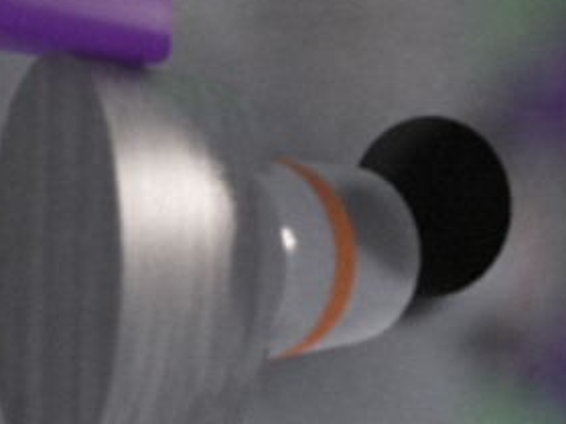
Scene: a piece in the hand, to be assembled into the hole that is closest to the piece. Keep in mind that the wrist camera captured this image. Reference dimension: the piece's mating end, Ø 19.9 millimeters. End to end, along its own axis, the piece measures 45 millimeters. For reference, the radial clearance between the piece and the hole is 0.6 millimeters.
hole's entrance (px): (427,206)
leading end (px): (350,254)
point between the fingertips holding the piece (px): (137,268)
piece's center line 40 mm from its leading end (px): (99,263)
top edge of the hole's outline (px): (423,115)
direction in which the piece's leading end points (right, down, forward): [0.47, 0.02, 0.88]
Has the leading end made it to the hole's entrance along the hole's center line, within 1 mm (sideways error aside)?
no
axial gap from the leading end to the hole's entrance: 6 mm
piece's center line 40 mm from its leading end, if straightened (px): (99,274)
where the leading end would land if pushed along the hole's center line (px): (375,252)
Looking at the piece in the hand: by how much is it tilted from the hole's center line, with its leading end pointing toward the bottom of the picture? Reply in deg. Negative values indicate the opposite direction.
+1
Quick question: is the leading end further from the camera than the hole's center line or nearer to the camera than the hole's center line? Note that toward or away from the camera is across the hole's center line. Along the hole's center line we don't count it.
further
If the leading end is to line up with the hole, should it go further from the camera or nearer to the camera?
nearer
